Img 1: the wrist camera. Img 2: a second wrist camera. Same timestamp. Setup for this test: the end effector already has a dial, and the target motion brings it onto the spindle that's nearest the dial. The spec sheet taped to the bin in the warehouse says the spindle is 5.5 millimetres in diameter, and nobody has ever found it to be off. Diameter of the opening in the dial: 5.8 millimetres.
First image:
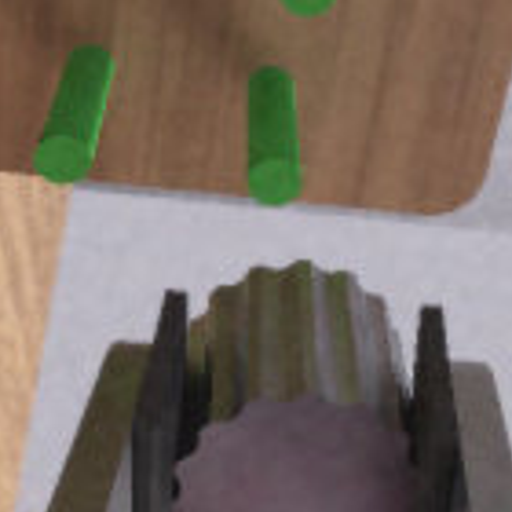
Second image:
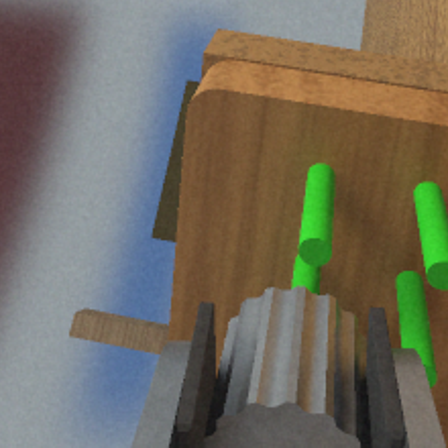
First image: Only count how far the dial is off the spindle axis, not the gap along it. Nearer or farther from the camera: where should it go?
nearer
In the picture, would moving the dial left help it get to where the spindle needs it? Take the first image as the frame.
Yes
